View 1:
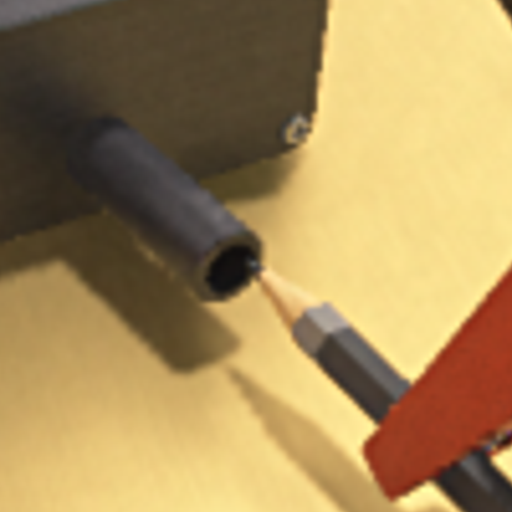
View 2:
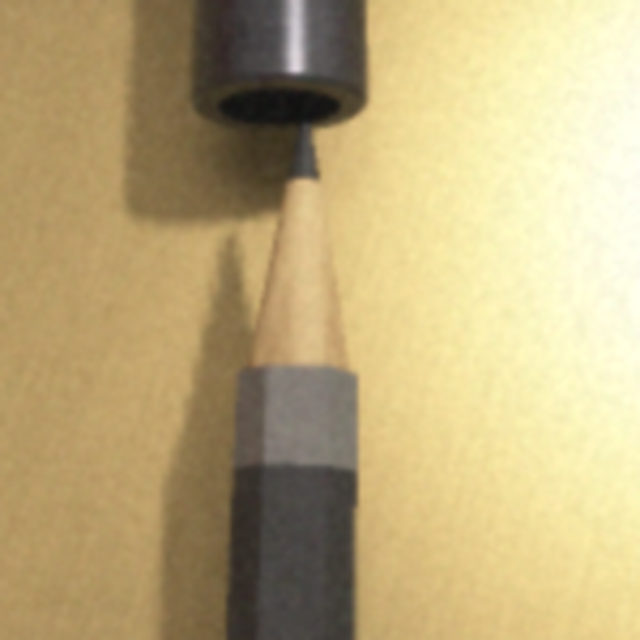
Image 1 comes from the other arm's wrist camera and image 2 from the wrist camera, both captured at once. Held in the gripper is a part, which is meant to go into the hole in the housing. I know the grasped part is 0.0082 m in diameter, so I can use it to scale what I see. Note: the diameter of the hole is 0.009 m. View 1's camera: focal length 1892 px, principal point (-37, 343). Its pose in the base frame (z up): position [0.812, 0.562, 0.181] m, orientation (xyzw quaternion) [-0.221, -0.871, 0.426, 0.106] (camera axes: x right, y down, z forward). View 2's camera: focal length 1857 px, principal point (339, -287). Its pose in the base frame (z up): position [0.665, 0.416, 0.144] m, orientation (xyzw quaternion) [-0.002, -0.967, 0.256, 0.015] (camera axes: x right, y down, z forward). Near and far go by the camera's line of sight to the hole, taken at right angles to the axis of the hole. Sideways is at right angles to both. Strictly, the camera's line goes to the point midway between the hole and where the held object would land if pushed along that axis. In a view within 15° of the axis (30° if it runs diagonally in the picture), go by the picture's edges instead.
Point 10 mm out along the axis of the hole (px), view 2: (278, 247)
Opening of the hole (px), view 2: (279, 107)
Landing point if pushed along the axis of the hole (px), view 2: (305, 99)
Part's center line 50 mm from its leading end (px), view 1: (455, 466)
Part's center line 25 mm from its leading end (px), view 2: (294, 506)
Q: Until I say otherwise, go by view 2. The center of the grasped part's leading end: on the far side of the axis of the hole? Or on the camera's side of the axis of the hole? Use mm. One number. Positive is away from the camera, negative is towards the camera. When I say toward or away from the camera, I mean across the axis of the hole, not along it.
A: -1.8
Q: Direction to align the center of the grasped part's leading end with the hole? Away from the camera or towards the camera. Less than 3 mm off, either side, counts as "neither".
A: neither
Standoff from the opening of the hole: 1.9 mm
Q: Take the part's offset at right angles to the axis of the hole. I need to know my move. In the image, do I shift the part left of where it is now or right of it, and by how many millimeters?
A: Left of it, 1.9 mm
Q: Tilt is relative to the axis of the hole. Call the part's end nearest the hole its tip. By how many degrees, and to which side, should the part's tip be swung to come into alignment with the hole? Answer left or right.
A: 2 degrees, left
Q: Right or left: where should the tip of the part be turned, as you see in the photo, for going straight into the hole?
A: left
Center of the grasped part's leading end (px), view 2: (305, 124)
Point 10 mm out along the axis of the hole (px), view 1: (269, 302)
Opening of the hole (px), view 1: (230, 268)
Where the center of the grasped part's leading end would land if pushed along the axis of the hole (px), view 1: (241, 255)
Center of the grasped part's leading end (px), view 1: (249, 261)
